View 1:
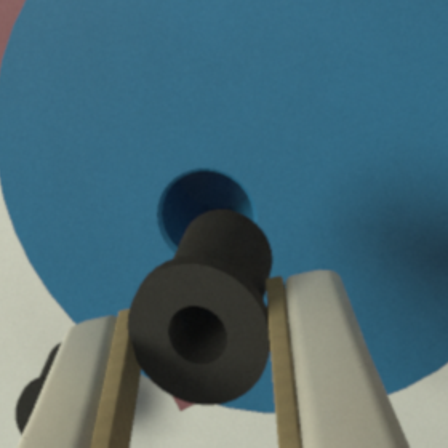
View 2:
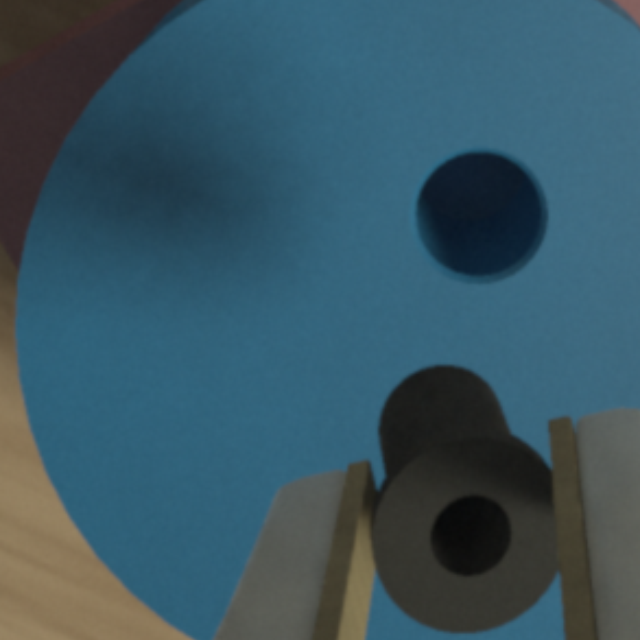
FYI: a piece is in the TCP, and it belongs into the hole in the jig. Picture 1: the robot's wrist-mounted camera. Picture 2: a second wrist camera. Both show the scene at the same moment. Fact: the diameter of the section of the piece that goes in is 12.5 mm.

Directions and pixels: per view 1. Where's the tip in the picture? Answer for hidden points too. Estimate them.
(226, 254)
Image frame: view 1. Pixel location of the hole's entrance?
(207, 217)
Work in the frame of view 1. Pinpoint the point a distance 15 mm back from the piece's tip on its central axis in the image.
(204, 315)
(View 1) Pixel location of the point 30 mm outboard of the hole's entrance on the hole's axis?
(185, 314)
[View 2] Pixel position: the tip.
(441, 426)
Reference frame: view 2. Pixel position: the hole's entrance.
(479, 216)
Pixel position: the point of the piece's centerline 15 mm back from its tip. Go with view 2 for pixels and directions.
(463, 509)
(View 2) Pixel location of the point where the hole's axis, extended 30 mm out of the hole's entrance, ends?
(498, 317)
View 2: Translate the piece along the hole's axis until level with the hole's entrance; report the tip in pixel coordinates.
(431, 296)
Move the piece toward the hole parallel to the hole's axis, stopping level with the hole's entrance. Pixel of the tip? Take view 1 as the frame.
(241, 161)
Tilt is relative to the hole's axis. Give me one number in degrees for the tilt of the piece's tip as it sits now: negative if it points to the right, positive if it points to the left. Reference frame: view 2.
+6°
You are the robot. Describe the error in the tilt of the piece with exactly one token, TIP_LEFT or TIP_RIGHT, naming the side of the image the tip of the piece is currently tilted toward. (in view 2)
TIP_LEFT
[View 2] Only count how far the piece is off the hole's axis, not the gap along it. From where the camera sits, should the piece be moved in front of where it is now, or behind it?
in front
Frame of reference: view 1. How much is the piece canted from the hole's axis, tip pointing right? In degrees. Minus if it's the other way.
5
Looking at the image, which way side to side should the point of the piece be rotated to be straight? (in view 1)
Left
